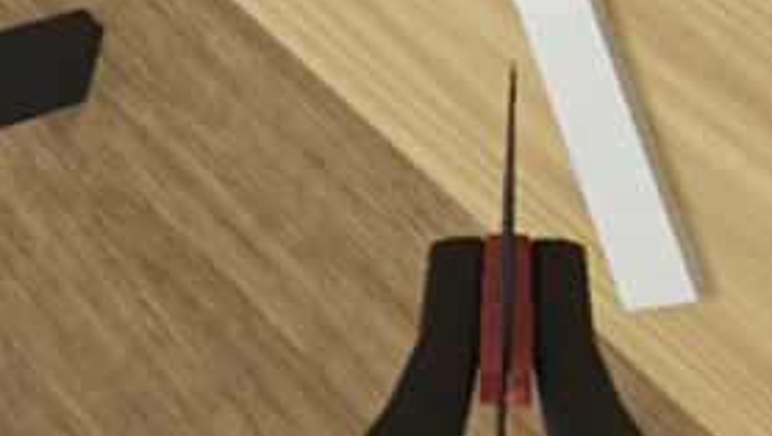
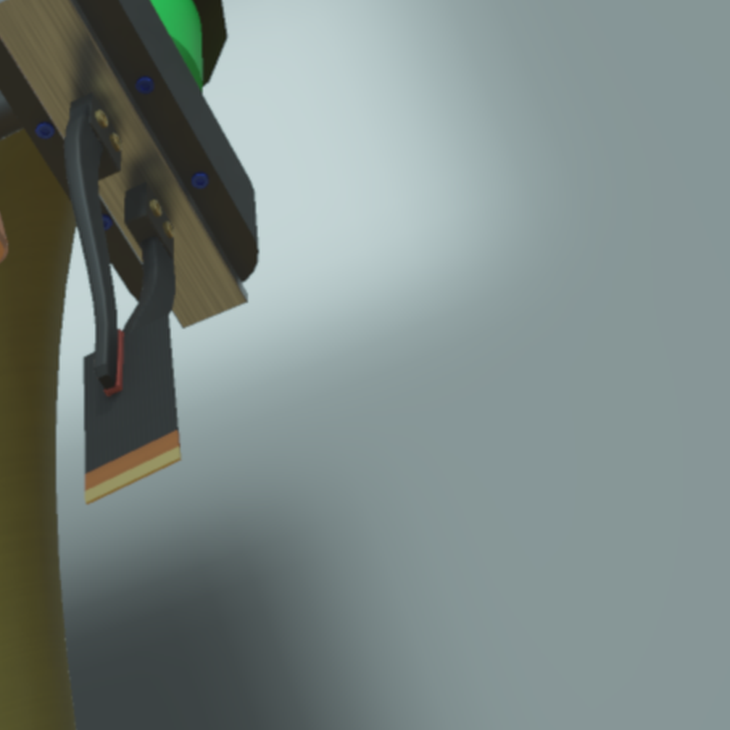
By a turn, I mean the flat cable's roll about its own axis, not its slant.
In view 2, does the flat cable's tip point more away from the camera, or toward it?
toward
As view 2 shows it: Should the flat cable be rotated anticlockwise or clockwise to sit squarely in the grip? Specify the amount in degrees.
clockwise, 3 degrees
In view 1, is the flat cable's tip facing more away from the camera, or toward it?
away
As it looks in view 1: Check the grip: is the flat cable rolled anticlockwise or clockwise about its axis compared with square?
clockwise
